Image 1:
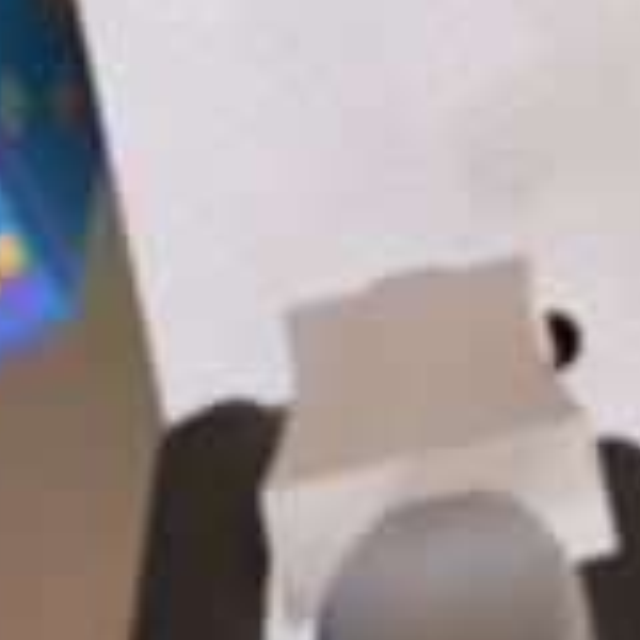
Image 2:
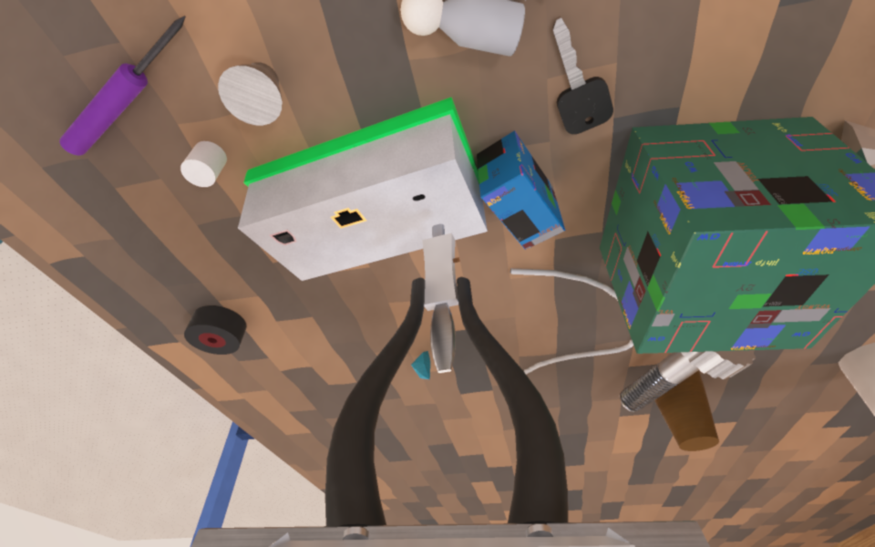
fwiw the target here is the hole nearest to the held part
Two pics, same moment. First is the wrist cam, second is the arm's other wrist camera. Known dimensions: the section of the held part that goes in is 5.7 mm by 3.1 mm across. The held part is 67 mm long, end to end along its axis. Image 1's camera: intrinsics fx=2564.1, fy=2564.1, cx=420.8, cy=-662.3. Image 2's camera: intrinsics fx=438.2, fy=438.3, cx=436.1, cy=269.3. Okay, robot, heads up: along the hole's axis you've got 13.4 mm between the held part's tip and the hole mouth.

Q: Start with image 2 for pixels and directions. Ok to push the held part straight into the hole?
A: Not yet. Shift the held part 0.8 cm left and 0.5 cm toward the camera. Then push it straight in.
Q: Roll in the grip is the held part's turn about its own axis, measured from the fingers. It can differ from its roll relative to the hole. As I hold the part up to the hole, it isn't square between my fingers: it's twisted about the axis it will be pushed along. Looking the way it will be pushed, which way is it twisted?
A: Counterclockwise
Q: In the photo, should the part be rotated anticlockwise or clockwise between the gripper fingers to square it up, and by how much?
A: It should be rotated 18° clockwise between the fingers.
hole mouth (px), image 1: [532, 346]
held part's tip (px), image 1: [412, 298]
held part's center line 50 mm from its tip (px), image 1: [449, 607]
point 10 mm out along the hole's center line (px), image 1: [542, 388]
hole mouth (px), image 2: [418, 197]
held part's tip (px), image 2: [438, 226]
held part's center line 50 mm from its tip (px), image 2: [442, 327]
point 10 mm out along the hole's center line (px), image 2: [419, 214]
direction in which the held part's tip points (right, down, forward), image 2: [-0.03, -0.83, 0.56]
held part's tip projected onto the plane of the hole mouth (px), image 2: [436, 203]
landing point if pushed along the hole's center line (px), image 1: [410, 250]
